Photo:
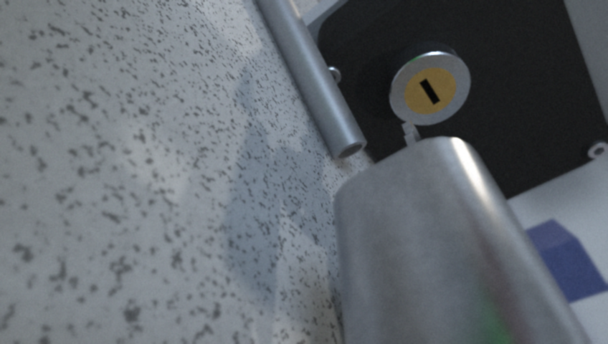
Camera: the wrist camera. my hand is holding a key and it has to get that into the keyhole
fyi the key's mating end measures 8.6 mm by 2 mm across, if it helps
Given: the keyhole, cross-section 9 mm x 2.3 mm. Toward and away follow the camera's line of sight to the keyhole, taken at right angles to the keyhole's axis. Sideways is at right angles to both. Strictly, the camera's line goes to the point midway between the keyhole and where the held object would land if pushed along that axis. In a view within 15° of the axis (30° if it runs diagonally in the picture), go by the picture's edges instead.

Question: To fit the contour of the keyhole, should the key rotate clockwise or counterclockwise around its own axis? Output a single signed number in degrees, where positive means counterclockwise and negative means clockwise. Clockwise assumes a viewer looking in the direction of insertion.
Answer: 1
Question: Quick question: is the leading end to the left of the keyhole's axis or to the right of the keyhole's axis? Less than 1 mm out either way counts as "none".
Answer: Left
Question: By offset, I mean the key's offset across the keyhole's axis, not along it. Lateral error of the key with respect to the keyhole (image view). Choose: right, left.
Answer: Left
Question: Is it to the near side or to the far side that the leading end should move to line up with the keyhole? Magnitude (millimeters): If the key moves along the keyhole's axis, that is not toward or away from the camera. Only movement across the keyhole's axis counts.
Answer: Far side, 5.2 mm
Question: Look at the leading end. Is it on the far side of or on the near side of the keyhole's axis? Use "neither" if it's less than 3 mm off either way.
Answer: Near side
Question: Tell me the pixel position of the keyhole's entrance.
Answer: (429, 91)
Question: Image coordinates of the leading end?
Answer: (410, 126)
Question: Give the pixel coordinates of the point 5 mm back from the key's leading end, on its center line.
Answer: (412, 136)
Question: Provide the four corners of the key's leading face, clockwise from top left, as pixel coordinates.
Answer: (403, 124), (411, 120), (416, 128), (409, 132)
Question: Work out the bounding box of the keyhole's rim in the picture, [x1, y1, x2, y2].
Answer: [419, 78, 440, 105]
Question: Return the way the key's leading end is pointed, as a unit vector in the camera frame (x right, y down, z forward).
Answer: [0.10, -0.54, 0.83]
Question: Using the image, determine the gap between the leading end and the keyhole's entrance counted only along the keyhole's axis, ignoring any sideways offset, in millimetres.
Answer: 20.1 mm
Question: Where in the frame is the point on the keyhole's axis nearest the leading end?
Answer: (449, 127)
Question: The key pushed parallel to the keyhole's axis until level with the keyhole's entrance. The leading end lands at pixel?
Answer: (396, 90)
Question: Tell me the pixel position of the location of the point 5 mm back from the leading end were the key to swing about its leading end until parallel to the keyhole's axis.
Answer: (414, 137)
